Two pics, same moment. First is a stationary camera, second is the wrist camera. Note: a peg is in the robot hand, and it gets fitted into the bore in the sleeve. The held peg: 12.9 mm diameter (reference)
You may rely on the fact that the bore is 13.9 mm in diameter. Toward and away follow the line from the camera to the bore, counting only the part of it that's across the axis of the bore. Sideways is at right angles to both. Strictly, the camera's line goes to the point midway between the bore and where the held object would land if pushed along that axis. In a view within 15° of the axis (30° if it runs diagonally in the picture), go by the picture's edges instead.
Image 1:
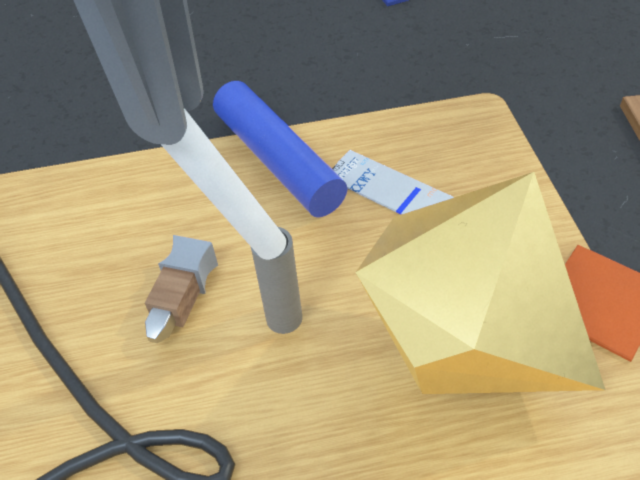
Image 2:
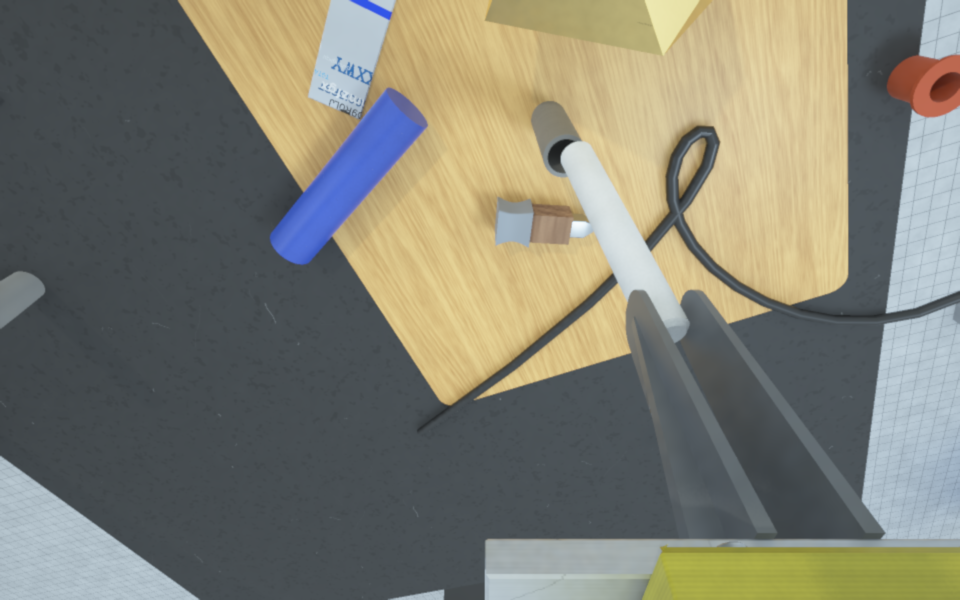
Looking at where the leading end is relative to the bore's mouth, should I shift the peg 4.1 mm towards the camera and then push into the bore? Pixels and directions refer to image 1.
No. That move goes the wrong way. Tilt the peg's tail end 19 degrees right and 4 degrees away from the camera, pivoting on its leading end. Shift the peg 4.1 mm away from the camera. Then slide it straight in.
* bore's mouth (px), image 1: [271, 242]
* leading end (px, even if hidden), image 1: [272, 247]
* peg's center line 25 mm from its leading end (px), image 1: [245, 214]
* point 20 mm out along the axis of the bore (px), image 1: [265, 209]
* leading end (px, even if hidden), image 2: [575, 153]
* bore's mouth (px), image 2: [565, 156]
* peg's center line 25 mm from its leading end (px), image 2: [595, 192]
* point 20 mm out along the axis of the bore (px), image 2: [572, 174]
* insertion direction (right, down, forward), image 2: [0.00, -0.56, 0.83]
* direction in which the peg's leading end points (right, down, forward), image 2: [-0.17, -0.76, 0.63]
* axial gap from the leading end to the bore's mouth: 1.7 mm
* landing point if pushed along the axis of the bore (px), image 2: [574, 152]
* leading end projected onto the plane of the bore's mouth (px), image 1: [273, 249]
